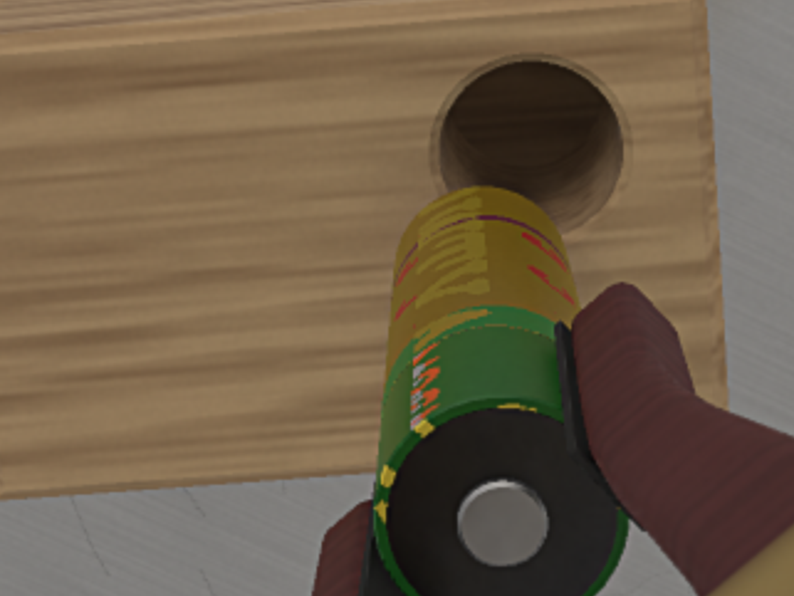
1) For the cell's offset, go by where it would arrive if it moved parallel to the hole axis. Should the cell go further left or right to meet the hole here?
right
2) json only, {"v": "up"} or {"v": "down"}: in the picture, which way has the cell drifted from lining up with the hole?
{"v": "down"}
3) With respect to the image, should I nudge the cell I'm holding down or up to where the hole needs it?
up
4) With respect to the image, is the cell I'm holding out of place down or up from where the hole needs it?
down
